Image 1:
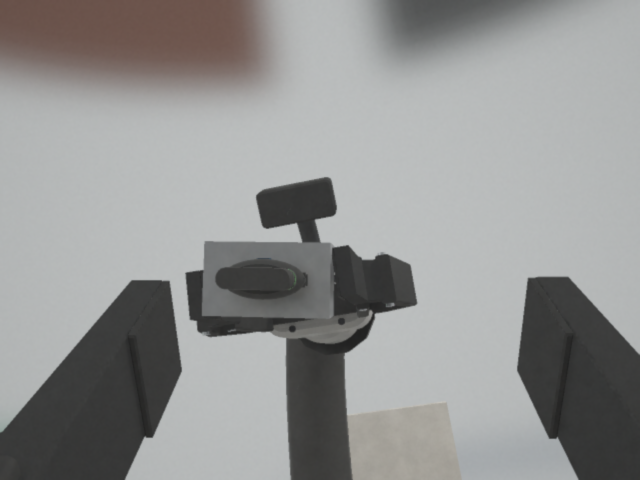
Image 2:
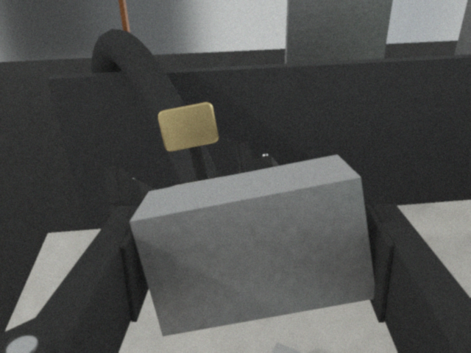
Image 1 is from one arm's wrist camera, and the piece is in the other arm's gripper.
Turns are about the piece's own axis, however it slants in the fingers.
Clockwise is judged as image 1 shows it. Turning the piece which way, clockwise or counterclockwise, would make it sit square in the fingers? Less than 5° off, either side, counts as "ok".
Counterclockwise
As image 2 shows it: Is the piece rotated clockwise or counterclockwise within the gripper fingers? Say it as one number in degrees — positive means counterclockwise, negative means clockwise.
10
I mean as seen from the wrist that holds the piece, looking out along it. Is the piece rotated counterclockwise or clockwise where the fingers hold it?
Counterclockwise
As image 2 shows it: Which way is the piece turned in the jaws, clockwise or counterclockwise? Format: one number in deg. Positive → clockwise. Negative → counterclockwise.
-10
